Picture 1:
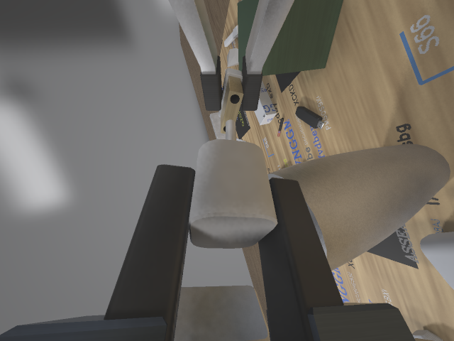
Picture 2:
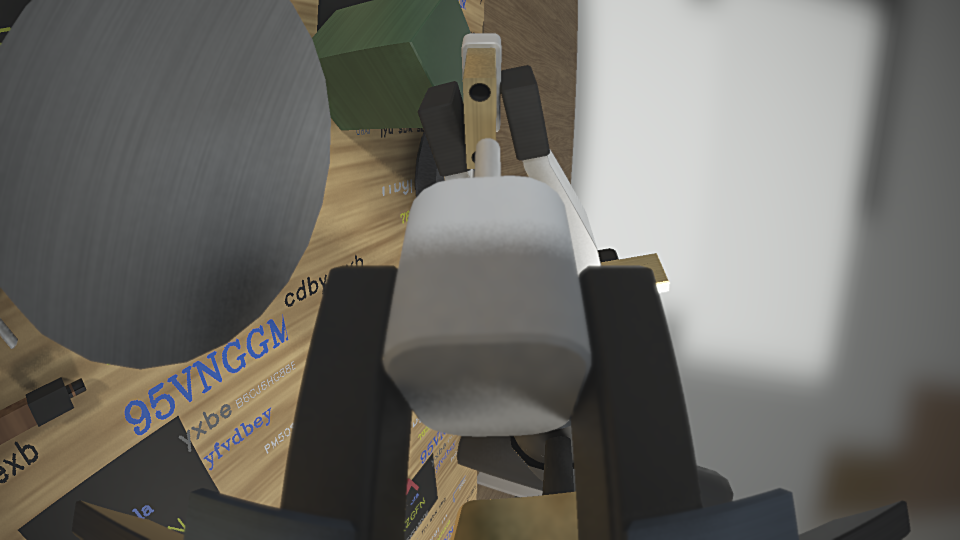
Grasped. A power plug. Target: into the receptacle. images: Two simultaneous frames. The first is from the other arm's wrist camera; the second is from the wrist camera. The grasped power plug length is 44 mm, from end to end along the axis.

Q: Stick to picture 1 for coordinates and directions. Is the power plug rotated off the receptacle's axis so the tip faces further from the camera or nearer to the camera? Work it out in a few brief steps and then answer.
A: Tip at (227, 140)
30 mm back along its center line: (228, 195)
If it were straight, that would be at (228, 194)
The difference has a component of 1.6 px further from the camera
At about 1.45 px/mm, that's 1.6 / 1.45 = 1.1 mm
Its rear end leans asin(1.1 / 30) = 2° that way, so its tip points nearer to the camera
So: nearer
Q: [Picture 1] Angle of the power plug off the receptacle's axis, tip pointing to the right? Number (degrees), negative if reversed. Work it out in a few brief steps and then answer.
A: Tip at (227, 140)
30 mm back along its center line: (228, 195)
If it were straight, that would be at (228, 194)
The difference has a component of 1.0 px to the left
At about 2.77 px/mm, that's 1.0 / 2.77 = 0.4 mm
Its rear end leans asin(0.4 / 30) = 1° that way, so its tip points to the right
So: 1
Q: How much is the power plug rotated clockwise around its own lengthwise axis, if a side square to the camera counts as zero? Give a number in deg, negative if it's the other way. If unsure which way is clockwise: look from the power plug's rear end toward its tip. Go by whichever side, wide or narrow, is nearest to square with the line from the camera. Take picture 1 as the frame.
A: 9
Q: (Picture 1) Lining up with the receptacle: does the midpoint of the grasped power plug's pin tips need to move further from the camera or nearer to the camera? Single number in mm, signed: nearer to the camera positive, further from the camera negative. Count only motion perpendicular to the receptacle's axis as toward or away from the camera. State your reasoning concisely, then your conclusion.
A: Picture 1: tip at (227, 140), receptacle at (230, 115)
Picture 2: tip at (491, 186), receptacle at (480, 126)
Let g be the gap along the axis, d the offset away from picture 1's camera, and s the offset to the right in picture 1
s ≈ -2.5 mm
In picture 1 it looks 11.0 mm out along the axis: 0.51 g + 0.86 d + 0.02 s = 11.0
In picture 2 it looks 11.9 mm out along the axis: 0.53 g - 0.81 d + 0.26 s = 11.9
Solving: g = 22.7 mm, d = -0.6 mm
So: -0.6
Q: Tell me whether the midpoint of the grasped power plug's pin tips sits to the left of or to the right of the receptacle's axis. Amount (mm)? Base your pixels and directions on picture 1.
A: left, 2.5 mm
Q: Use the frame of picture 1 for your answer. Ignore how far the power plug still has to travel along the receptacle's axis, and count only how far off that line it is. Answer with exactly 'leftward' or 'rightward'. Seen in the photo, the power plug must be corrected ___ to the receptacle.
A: rightward
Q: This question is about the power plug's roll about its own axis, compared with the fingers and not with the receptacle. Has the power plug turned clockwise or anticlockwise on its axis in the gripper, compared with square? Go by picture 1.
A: anticlockwise
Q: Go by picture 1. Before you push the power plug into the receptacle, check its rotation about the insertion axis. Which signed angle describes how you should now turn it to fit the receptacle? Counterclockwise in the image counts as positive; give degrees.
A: -4°
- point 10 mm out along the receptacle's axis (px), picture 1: (231, 125)
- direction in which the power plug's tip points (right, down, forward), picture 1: [-0.03, -0.80, 0.60]
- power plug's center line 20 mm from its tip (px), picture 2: (491, 262)
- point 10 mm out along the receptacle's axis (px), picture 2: (479, 150)
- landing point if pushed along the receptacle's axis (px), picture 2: (491, 126)
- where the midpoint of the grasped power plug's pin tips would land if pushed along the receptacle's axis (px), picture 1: (226, 114)
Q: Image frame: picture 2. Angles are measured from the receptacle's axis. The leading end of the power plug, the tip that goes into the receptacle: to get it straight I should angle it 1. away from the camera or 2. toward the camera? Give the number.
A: 2
